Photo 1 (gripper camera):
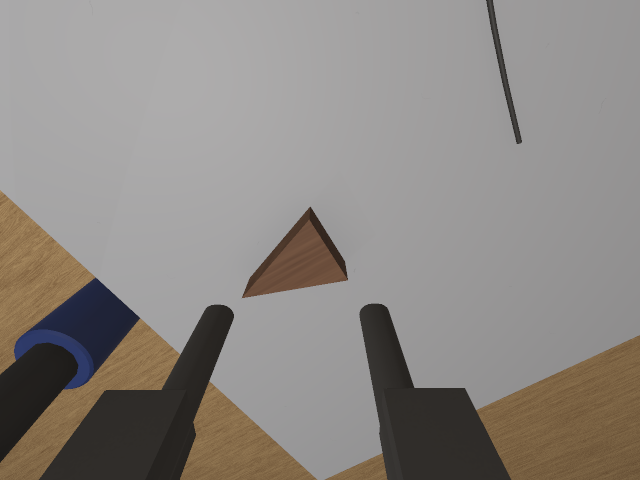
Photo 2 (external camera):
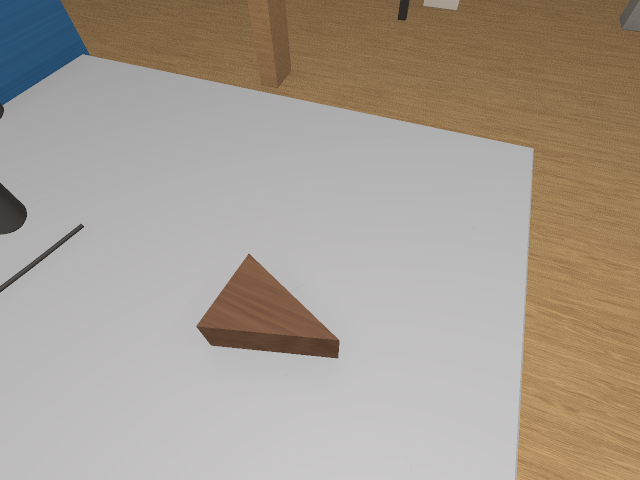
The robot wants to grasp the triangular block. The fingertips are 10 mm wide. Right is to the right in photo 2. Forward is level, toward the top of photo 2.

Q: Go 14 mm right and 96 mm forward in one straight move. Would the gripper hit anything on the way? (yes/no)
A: no
